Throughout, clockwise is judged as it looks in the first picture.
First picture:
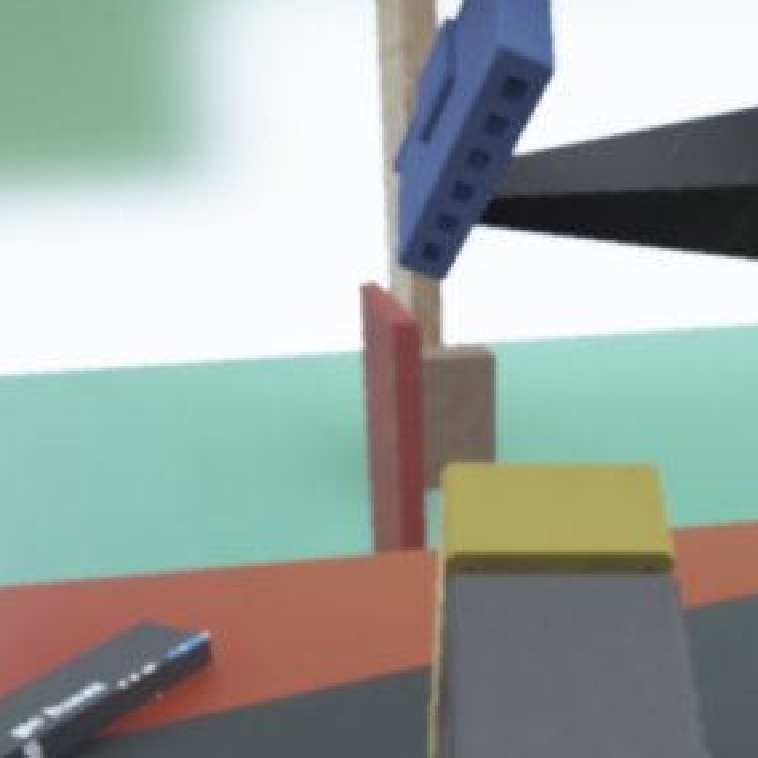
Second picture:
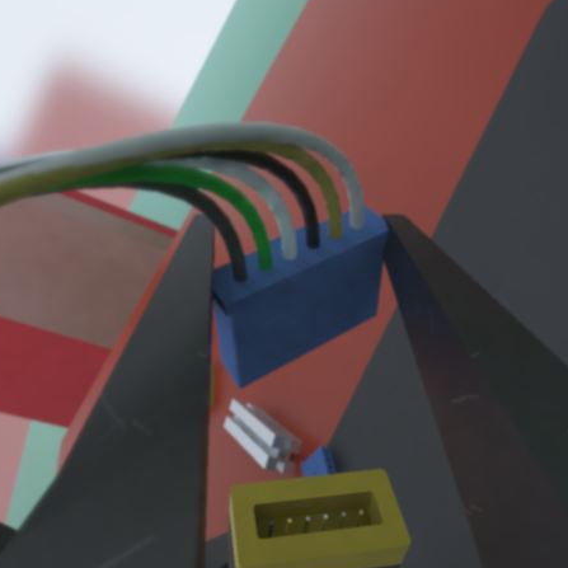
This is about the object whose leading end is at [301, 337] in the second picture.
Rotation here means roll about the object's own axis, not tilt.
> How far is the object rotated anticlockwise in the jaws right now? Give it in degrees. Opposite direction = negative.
-28
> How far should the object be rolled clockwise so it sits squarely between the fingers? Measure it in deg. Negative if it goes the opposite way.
-28
